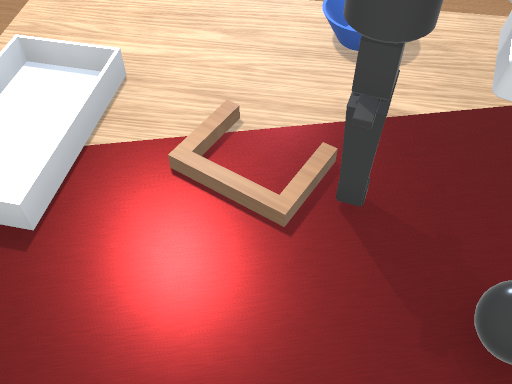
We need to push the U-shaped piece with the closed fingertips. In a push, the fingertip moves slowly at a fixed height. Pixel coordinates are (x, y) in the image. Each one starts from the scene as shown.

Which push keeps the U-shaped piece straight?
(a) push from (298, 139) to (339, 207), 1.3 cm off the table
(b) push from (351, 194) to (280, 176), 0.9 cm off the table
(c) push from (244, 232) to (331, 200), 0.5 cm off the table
(b)
